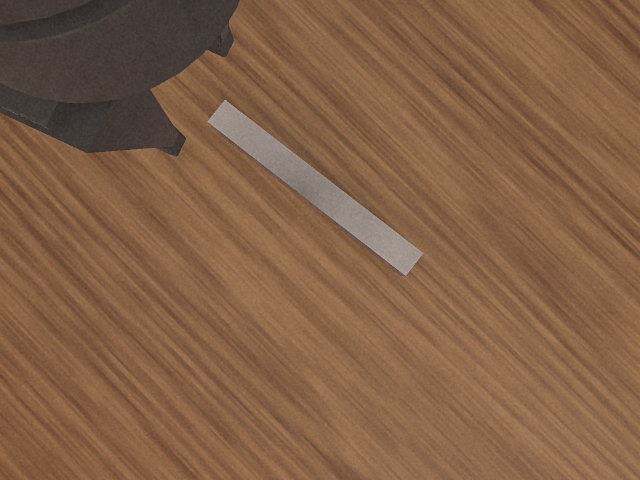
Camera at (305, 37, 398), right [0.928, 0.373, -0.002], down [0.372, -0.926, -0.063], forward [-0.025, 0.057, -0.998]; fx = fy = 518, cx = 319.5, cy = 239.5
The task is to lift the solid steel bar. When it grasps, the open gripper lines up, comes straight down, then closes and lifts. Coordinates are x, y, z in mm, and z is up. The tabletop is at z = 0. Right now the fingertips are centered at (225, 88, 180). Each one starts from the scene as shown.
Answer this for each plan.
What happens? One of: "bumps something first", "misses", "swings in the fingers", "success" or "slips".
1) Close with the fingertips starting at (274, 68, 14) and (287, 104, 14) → success
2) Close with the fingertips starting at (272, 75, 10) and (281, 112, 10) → success
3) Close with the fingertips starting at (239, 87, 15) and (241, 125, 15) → swings in the fingers
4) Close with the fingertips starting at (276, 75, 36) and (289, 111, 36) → misses
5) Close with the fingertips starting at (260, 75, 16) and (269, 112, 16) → success
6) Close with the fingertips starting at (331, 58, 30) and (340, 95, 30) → misses
